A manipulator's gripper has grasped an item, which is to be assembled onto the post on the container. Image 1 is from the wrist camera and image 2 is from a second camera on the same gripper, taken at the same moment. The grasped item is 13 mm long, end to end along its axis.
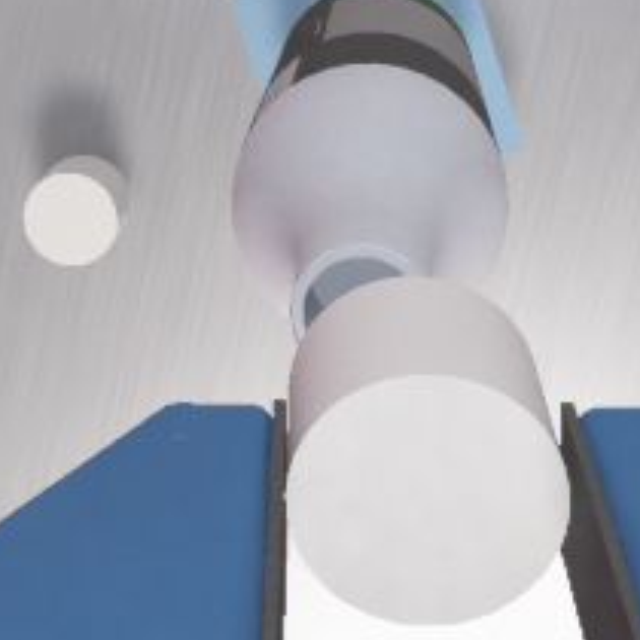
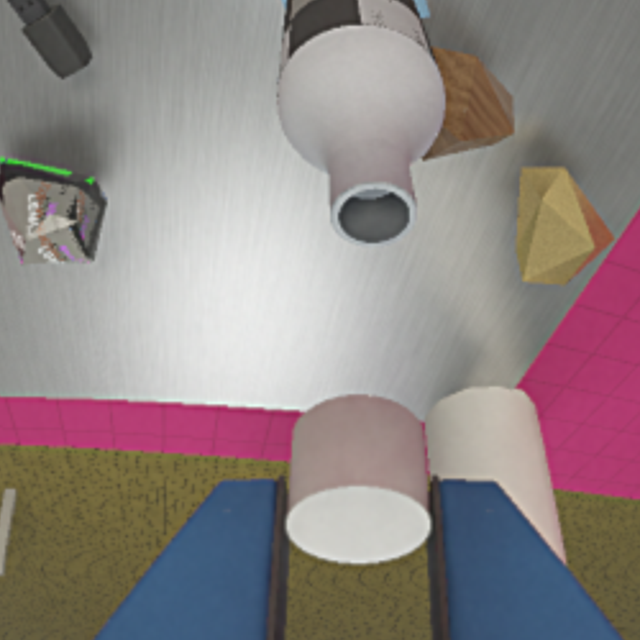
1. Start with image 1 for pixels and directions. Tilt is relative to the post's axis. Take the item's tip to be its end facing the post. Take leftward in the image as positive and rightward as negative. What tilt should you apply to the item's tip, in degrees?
-2.9°
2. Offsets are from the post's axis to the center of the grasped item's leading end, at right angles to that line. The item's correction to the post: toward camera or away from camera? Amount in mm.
Away from camera, 7.3 mm.
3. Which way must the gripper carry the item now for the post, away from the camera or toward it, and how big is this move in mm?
Away from the camera, 7.3 mm.
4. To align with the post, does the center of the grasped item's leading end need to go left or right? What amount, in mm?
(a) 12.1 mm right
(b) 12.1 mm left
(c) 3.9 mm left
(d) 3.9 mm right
c
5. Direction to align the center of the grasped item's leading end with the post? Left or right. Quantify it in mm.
left, 3.9 mm
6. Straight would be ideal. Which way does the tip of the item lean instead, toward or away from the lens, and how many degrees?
Toward the lens, 6.6°
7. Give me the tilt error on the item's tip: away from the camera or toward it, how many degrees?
Toward the camera, 6.6°
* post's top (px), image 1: (362, 314)
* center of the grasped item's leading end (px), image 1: (412, 388)
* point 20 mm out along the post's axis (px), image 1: (357, 402)
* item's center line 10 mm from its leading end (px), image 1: (422, 470)
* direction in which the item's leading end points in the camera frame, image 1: [0.06, -0.23, 0.97]
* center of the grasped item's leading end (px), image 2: (358, 437)
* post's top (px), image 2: (374, 216)
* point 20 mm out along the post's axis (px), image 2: (384, 310)
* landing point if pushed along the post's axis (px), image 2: (347, 252)
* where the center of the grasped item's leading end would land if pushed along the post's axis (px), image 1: (407, 237)
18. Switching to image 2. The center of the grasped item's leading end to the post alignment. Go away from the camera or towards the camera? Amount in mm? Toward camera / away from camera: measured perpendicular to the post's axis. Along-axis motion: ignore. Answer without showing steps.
towards, 6.9 mm
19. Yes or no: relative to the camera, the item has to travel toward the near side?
Yes
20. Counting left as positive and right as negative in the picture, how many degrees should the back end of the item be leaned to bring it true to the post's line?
-2.3°
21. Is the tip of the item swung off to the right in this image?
Yes.
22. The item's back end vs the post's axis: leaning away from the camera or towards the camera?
towards
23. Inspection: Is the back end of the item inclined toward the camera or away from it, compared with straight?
The back end is inclined 6.9° toward the camera.
